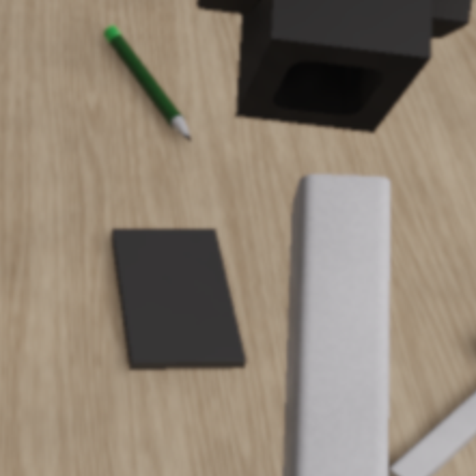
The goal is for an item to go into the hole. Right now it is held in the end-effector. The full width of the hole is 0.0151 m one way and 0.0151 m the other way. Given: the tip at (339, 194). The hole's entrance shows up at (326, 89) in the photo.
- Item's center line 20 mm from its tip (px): (336, 319)
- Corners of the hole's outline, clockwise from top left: (293, 58), (389, 70), (356, 117), (268, 106)
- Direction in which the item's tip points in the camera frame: [0.08, -0.97, 0.25]
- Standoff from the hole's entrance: 19.8 mm
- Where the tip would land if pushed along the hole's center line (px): (342, 78)

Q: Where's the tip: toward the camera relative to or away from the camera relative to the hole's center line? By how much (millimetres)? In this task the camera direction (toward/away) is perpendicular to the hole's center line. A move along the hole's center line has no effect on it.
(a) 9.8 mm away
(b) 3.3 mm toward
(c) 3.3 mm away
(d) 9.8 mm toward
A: b
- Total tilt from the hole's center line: 1 degree
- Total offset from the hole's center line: 4.1 mm
